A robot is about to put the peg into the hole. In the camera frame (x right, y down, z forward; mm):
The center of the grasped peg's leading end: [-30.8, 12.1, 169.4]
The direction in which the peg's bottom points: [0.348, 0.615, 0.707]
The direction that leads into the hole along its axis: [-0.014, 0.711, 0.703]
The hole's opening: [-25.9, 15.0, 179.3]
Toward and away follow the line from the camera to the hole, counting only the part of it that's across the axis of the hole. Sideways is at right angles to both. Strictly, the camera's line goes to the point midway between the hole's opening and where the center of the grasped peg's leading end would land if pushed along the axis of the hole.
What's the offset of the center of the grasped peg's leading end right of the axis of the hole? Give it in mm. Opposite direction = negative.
-6.0
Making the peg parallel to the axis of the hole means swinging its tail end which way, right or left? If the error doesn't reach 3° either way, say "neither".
Right
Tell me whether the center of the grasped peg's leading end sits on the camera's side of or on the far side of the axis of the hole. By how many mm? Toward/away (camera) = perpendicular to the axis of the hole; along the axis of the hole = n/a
3.8 mm to the camera's side
